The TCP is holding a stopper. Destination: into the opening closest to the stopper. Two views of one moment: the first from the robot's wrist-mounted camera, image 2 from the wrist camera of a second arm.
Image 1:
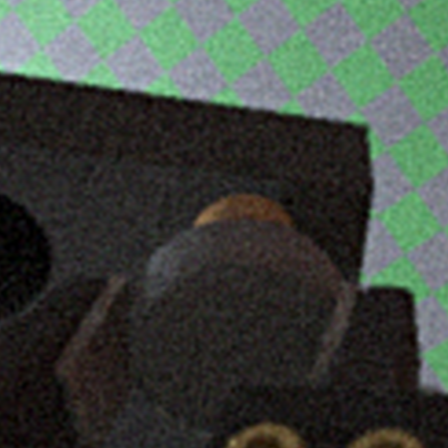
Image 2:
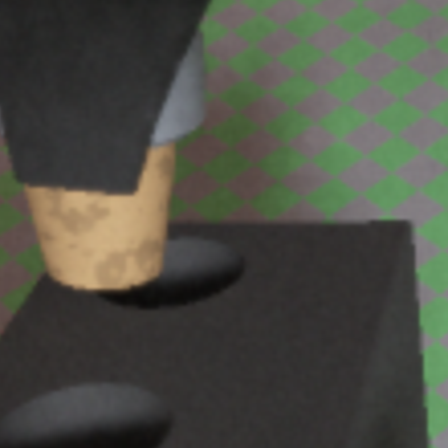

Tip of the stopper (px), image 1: [245, 242]
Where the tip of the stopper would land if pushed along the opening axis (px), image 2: [107, 278]
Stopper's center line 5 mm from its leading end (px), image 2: [101, 221]
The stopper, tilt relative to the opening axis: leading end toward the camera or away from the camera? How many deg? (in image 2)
Toward, 1 degree
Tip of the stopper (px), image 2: [104, 264]
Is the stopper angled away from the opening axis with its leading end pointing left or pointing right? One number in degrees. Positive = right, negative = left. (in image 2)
-8
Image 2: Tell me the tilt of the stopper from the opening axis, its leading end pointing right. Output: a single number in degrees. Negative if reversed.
-8
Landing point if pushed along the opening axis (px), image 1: [246, 238]
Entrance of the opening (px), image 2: [169, 272]
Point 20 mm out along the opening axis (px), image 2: [134, 90]
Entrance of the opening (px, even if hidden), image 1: [250, 290]
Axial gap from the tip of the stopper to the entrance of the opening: 1.6 mm
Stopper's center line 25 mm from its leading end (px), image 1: [240, 353]
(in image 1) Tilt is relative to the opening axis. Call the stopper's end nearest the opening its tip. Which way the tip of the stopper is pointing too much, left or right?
It points too much to the left.
